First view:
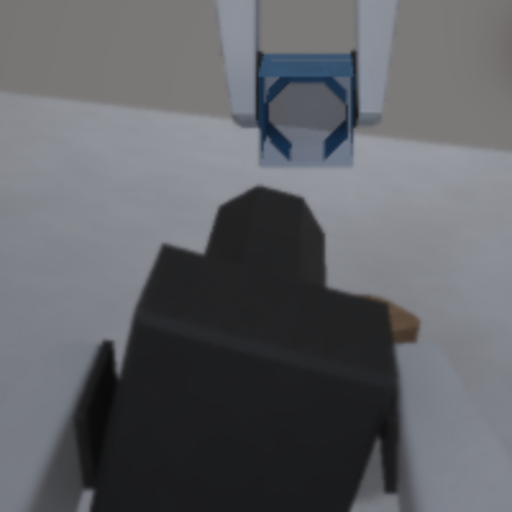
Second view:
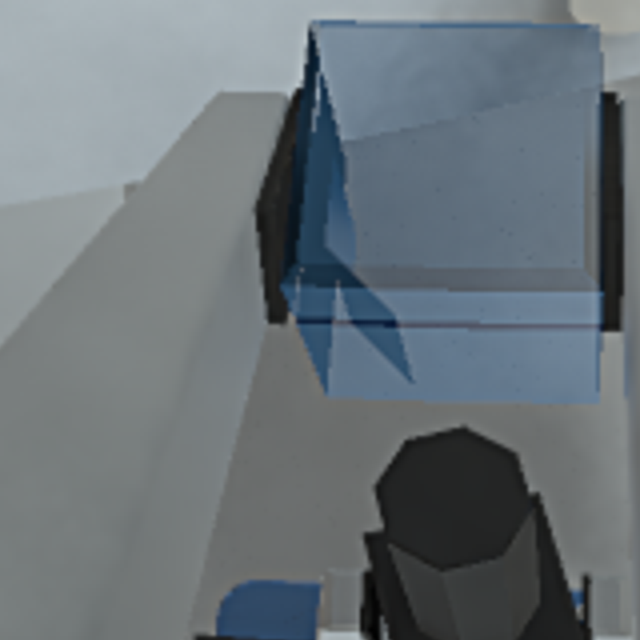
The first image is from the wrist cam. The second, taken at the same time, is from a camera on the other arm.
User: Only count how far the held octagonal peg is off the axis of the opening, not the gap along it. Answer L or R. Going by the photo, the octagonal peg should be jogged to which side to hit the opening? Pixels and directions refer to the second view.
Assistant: R
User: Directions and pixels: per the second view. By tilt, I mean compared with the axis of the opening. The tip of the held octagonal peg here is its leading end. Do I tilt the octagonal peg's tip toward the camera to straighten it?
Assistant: Yes.
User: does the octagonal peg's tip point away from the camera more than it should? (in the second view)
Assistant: yes
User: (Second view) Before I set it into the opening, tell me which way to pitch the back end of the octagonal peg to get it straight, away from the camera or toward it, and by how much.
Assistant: Away from the camera by 3°
